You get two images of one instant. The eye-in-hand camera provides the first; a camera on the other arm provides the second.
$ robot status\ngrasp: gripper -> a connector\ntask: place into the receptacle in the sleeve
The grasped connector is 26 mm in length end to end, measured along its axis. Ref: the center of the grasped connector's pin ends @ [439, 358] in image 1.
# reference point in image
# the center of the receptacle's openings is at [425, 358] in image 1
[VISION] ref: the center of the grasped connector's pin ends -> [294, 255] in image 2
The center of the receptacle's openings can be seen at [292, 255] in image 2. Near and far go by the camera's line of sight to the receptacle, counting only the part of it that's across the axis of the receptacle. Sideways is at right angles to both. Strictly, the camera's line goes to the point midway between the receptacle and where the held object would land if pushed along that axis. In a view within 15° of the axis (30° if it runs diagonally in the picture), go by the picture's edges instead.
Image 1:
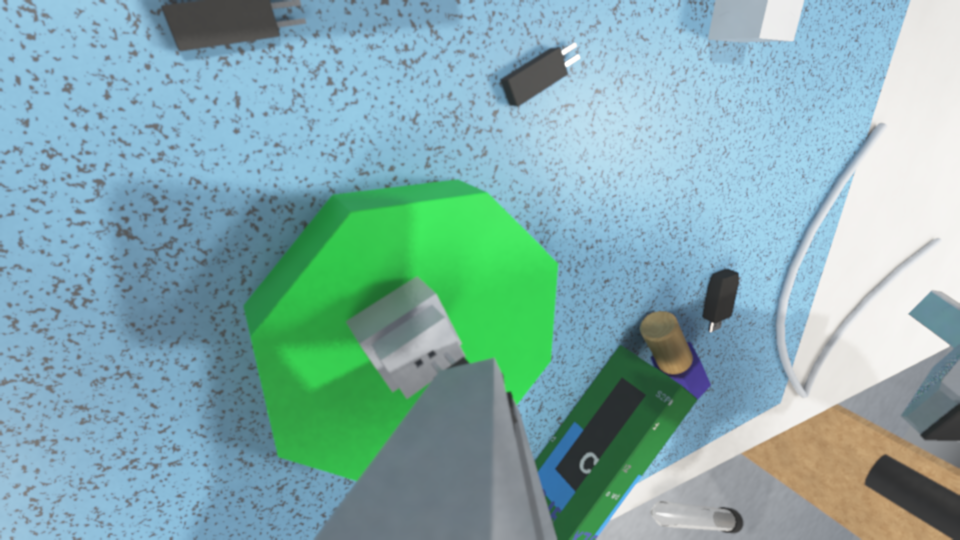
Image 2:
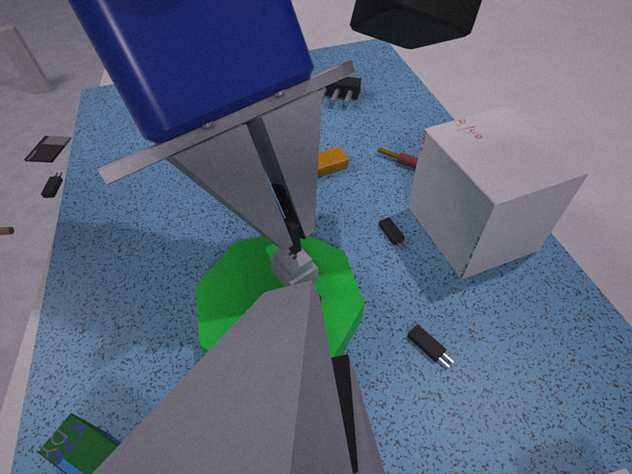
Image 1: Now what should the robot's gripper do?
Move the connector 2 mm left. Then push it straight in.
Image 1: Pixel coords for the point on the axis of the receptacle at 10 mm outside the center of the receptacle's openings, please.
[444, 381]
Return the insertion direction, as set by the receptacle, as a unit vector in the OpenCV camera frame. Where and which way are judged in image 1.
[-0.50, -0.36, 0.79]
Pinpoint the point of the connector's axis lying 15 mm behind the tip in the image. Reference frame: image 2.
[291, 237]
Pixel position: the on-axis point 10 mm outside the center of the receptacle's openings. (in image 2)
[290, 243]
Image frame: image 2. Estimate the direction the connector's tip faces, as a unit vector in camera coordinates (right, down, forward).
[0.04, 0.63, 0.78]
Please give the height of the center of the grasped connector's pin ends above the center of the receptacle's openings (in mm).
3
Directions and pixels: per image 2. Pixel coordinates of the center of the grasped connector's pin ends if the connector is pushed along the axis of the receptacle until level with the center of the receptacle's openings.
[294, 258]
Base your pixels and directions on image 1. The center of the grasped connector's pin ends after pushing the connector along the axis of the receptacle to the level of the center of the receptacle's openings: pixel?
[434, 352]
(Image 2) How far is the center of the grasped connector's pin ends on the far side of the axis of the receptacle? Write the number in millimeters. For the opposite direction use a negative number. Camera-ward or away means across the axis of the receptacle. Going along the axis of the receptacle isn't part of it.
-2
